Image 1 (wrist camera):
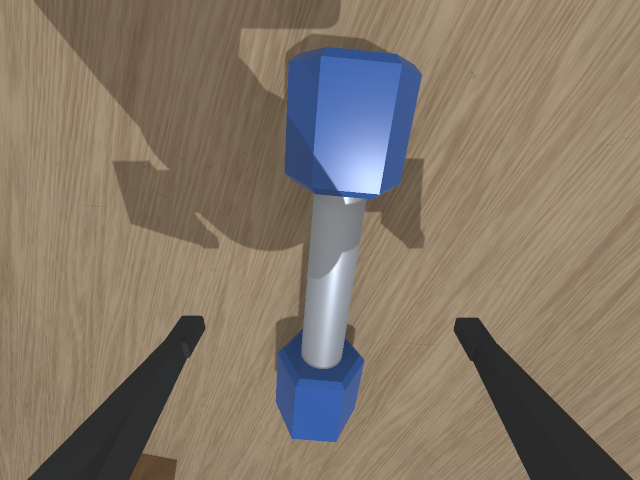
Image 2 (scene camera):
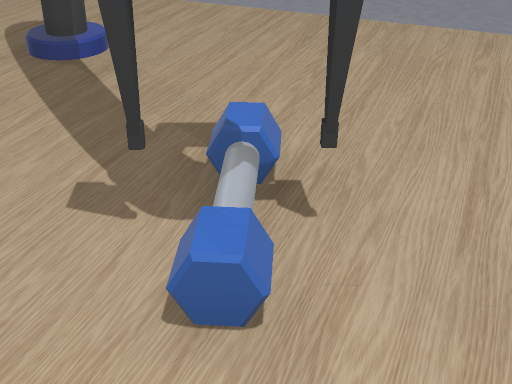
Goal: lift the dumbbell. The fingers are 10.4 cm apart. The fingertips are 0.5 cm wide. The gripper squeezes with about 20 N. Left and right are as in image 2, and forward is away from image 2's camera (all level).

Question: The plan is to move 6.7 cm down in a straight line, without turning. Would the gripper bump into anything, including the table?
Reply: Yes
